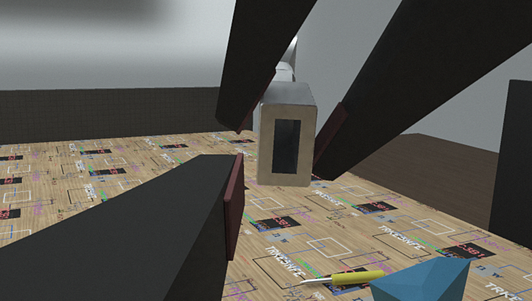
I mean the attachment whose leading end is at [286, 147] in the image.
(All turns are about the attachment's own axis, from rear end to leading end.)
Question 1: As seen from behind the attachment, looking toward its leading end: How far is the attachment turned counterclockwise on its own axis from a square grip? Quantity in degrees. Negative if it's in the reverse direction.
-27
